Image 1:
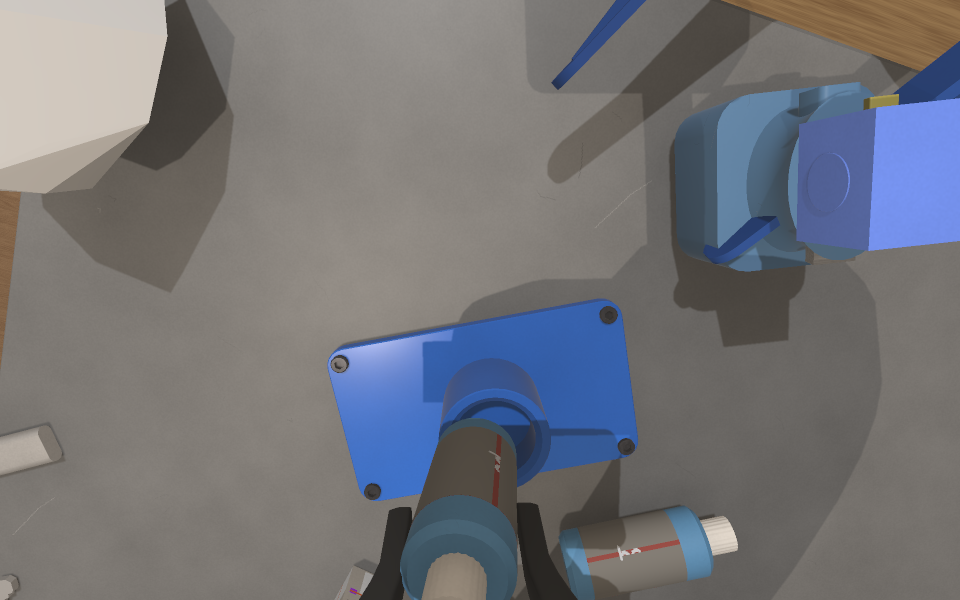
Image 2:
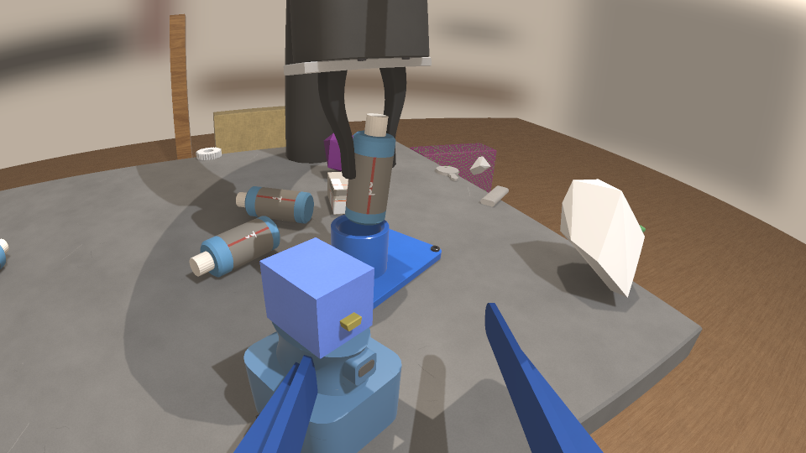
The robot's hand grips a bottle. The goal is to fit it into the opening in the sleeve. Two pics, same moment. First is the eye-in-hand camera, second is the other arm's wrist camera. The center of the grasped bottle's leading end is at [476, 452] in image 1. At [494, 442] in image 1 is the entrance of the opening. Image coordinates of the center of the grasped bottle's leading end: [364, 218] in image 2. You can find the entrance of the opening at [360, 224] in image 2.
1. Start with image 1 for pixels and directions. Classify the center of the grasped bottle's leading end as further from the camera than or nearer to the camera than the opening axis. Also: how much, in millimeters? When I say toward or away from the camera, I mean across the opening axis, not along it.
further, 2.3 mm
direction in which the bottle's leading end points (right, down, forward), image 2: [-0.14, 0.91, 0.39]

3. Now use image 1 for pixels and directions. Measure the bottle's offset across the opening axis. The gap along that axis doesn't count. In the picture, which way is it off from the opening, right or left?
left

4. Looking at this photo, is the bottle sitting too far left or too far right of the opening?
It's sitting too far left.
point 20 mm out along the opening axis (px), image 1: [498, 475]
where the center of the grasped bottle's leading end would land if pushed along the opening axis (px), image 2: [364, 220]

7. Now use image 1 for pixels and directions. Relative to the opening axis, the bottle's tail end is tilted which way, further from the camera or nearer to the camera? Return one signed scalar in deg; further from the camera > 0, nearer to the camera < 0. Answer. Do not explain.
-1.3

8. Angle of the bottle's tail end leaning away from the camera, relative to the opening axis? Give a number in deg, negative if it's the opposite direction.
-1.3
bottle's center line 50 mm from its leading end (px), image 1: [460, 559]
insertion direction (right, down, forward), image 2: [-0.06, 0.90, 0.44]
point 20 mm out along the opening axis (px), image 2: [360, 196]
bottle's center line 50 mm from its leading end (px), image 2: [373, 143]
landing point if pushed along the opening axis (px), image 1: [476, 449]

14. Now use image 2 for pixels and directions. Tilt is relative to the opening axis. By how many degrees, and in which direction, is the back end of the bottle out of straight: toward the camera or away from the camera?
2.4°, away from the camera
